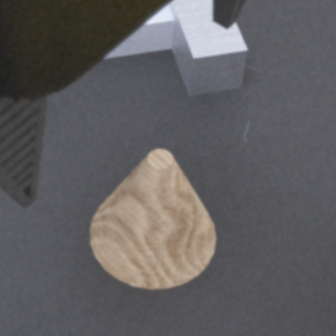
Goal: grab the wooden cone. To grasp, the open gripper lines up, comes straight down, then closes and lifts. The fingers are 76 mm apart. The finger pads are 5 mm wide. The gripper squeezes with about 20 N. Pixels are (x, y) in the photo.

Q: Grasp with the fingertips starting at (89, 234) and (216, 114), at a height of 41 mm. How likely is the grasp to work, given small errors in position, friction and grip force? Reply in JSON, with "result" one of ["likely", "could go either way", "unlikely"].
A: {"result": "likely"}
